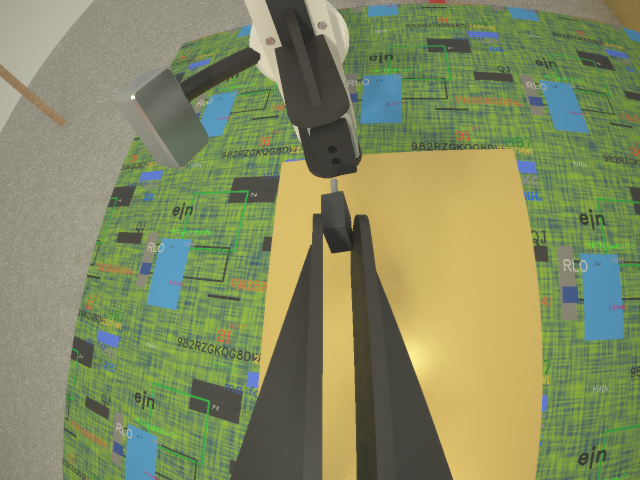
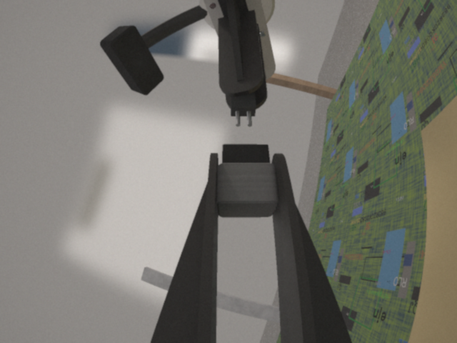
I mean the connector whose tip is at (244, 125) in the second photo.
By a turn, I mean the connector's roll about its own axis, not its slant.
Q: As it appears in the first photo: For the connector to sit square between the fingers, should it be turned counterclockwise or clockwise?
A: Clockwise
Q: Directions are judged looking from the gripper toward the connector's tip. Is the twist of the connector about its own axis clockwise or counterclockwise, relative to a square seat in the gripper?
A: Counterclockwise
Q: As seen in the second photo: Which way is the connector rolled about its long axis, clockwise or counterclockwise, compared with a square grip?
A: Clockwise
